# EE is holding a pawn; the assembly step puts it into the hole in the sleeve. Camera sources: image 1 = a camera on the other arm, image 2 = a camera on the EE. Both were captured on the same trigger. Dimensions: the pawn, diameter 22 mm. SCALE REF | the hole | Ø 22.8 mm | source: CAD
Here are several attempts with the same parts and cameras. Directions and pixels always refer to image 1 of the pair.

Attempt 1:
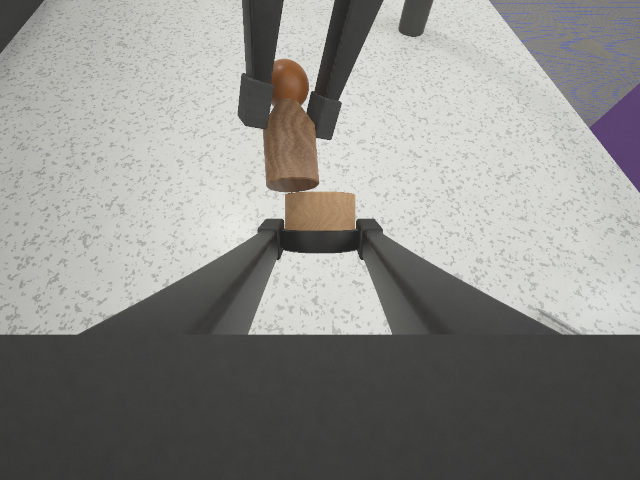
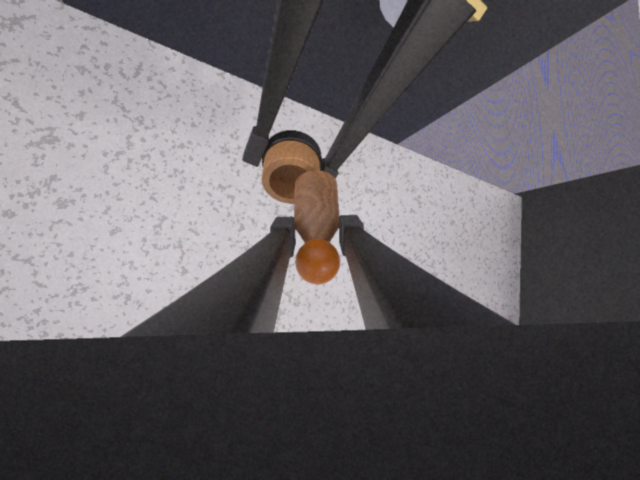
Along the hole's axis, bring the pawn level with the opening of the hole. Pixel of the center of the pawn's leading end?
(293, 193)
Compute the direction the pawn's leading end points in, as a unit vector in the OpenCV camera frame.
[0.08, 0.99, -0.08]

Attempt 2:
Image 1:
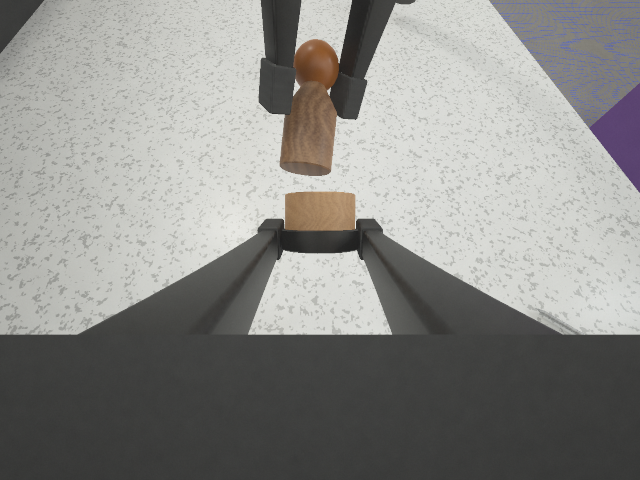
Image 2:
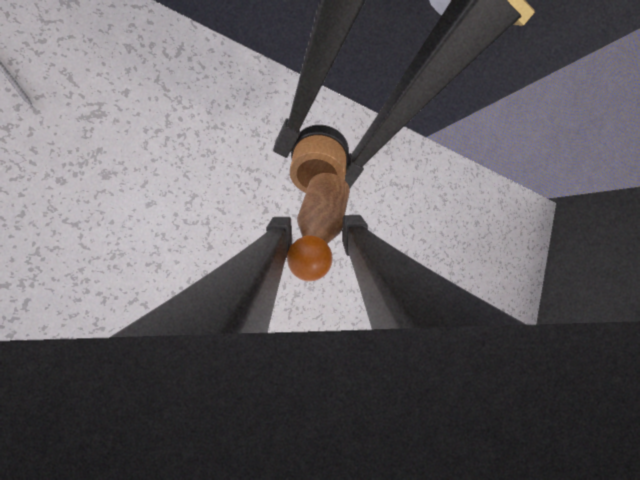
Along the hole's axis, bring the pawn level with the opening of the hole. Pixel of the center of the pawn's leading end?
(305, 193)
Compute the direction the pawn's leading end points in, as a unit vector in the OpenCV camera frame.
[-0.10, 0.99, 0.00]
